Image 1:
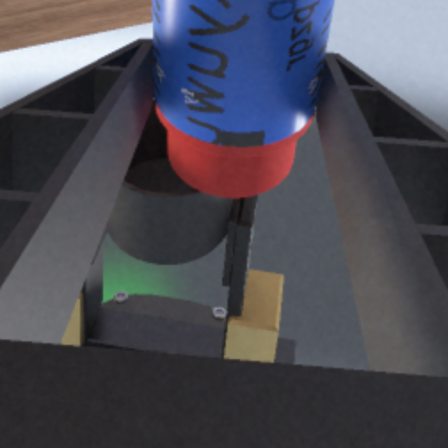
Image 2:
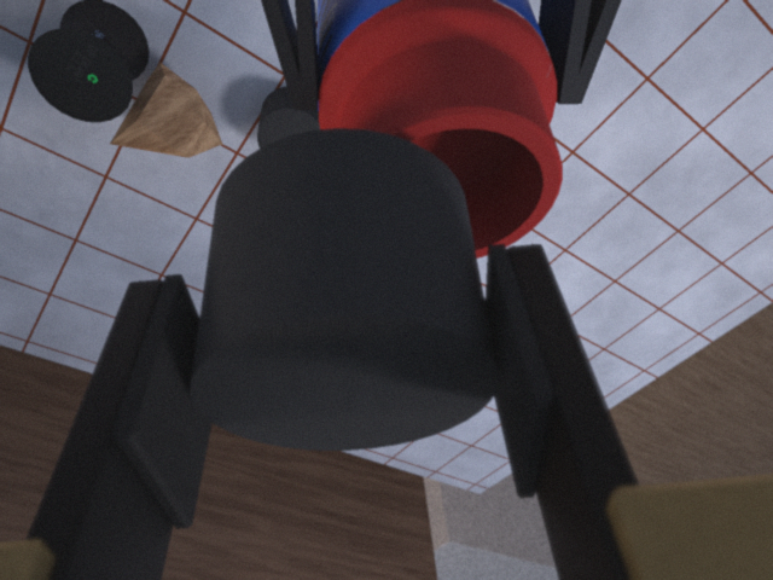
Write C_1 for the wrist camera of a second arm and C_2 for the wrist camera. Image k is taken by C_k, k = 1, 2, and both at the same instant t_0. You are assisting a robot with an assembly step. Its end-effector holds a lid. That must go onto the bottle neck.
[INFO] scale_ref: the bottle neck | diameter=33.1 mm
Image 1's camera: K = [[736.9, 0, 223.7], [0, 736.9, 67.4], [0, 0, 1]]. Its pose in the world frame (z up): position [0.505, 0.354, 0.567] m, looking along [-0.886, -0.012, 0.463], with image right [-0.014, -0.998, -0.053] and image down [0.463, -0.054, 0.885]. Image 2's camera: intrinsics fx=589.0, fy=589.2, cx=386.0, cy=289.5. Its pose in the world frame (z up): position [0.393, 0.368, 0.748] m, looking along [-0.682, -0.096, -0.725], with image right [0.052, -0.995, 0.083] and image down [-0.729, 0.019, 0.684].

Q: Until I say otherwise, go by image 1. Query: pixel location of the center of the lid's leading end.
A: (169, 143)
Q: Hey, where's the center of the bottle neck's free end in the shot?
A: (230, 151)
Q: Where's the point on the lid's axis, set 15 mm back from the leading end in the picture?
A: (169, 181)
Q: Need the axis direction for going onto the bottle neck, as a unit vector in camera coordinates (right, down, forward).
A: [0.05, -0.77, -0.63]
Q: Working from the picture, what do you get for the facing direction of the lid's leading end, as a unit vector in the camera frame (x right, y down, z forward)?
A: [0.06, -0.77, -0.64]
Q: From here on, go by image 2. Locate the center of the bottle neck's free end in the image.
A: (452, 200)
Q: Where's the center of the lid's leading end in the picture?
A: (343, 225)
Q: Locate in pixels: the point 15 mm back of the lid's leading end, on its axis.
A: (345, 308)
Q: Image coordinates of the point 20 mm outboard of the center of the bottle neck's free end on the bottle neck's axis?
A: (472, 312)
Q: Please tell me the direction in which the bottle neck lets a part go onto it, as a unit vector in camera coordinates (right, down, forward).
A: [-0.07, -0.82, 0.57]
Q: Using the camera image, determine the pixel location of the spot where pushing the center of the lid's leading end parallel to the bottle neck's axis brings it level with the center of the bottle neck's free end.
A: (342, 216)
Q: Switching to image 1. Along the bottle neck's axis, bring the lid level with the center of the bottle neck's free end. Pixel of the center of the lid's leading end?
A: (169, 138)
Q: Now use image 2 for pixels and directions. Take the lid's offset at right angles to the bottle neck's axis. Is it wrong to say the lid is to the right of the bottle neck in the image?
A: Yes
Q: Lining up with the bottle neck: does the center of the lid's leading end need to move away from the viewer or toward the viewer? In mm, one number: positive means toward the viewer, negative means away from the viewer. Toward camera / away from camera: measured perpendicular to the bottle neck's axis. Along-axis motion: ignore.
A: 0.8
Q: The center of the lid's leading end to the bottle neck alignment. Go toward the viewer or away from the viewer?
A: Toward
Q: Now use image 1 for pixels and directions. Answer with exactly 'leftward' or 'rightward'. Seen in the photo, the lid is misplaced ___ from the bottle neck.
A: leftward
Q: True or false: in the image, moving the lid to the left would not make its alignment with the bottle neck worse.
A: False
